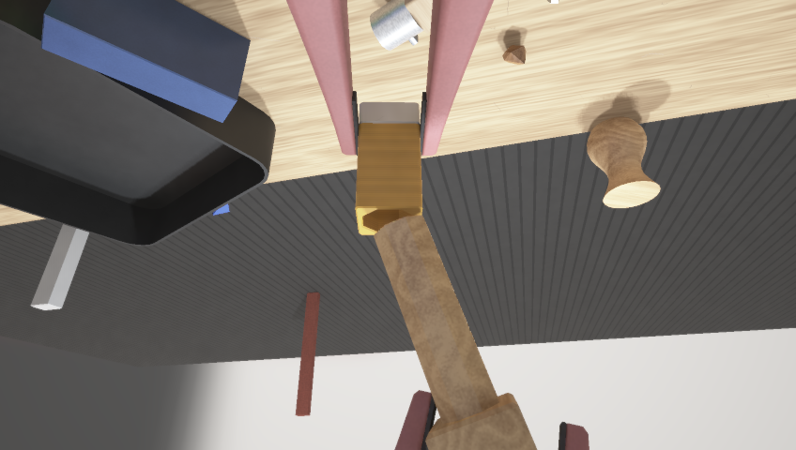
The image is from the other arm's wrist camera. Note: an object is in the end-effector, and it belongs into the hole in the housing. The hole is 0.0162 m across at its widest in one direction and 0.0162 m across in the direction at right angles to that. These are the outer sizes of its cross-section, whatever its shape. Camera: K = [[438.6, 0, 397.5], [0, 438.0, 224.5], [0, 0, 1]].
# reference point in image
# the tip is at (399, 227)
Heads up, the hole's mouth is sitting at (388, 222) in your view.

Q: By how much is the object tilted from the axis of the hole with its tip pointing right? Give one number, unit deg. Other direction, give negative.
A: -20

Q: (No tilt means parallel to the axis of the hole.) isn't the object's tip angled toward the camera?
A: yes

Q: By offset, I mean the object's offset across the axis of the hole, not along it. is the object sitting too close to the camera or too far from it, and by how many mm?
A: too close to the camera, 7.0 mm

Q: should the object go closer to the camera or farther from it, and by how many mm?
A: farther from the camera, 7.0 mm

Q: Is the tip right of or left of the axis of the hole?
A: right
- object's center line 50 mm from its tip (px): (467, 401)
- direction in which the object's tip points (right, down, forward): [-0.35, -0.89, 0.31]
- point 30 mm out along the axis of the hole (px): (388, 318)
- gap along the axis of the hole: 5.0 mm
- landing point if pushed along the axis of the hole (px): (399, 211)
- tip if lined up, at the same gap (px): (388, 237)
